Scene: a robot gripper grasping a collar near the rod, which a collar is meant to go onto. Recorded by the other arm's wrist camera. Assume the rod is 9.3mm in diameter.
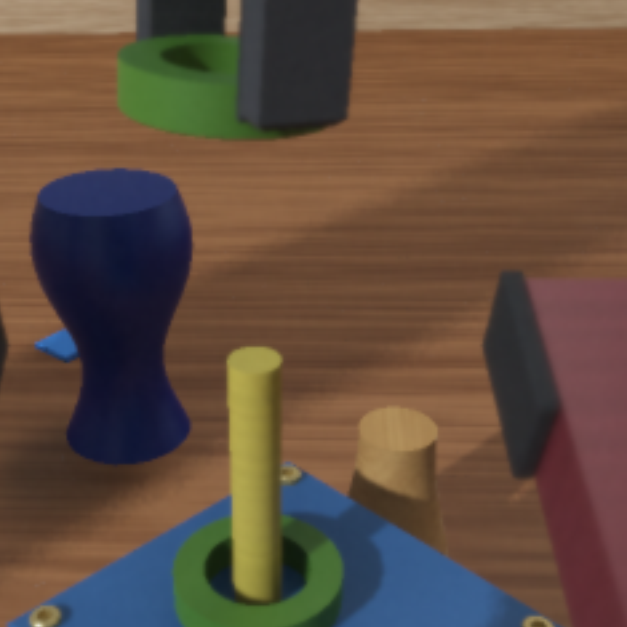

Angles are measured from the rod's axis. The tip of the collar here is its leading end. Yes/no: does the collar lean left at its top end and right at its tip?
no

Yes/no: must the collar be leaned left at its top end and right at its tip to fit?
yes

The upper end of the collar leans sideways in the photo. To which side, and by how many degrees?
Right, 4.2°

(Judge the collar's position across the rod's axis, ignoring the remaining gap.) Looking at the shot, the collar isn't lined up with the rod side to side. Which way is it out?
Left
